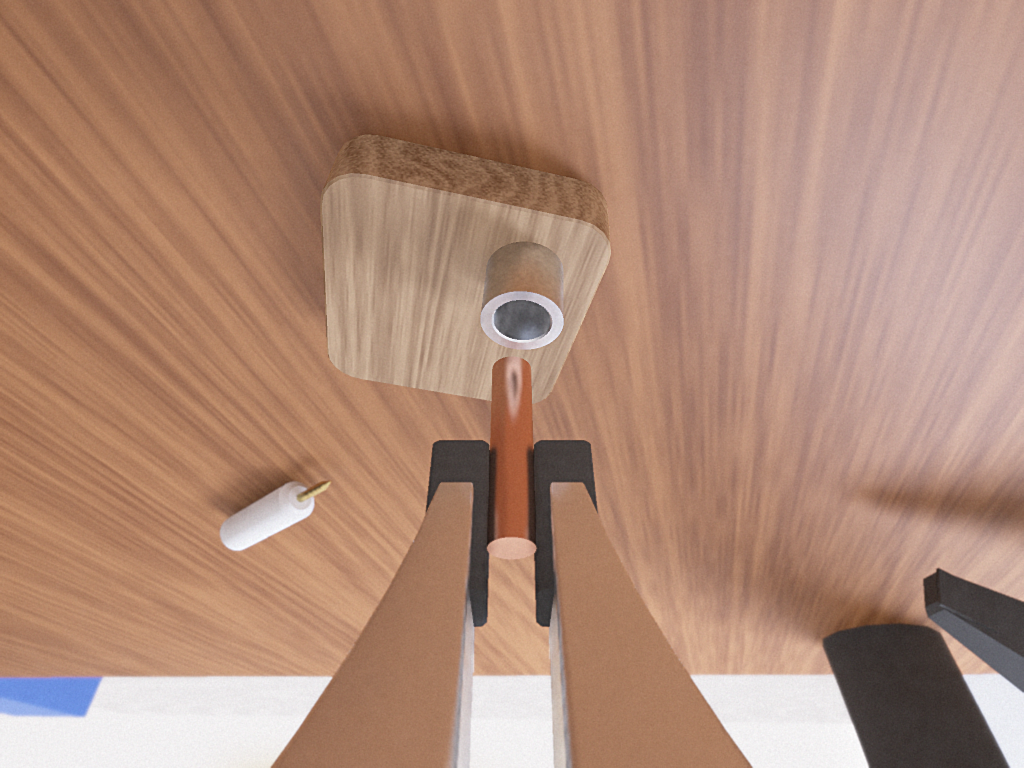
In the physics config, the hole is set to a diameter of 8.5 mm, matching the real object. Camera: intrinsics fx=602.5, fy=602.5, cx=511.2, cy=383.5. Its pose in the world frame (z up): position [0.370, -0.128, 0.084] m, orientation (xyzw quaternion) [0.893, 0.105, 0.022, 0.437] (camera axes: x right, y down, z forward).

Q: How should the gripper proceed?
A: Tilt the grasped part's tail end 3 deg left and 3 deg away from the camera, pivoting on its tip. Move the grasped part 1.1 mm right and 10.7 mm towards the camera. Then guide it straight in.

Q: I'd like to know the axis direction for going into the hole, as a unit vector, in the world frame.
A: [0.00, 0.00, -1.00]

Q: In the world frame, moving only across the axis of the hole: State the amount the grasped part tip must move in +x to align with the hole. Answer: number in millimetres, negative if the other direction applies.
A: -0.8

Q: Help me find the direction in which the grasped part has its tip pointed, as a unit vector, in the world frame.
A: [-0.04, -0.06, -1.00]

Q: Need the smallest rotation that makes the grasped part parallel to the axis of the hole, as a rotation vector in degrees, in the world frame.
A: [3, -2, 0]

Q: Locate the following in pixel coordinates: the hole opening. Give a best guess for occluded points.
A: (521, 322)

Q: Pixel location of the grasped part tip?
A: (511, 369)

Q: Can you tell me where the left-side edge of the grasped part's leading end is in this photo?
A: (492, 369)

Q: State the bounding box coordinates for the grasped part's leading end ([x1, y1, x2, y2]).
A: [492, 356, 531, 382]

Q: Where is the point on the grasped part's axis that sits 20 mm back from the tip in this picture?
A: (511, 476)

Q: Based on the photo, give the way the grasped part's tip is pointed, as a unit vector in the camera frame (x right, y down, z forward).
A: [0.00, -0.76, 0.65]

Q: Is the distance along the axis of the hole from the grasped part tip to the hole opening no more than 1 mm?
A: Yes

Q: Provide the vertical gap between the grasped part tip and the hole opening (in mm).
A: 0.4

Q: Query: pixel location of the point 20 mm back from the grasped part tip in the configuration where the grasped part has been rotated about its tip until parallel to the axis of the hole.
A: (504, 479)

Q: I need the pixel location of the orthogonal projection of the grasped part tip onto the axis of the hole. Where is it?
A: (521, 323)

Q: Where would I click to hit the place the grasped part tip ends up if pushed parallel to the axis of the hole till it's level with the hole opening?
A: (511, 368)
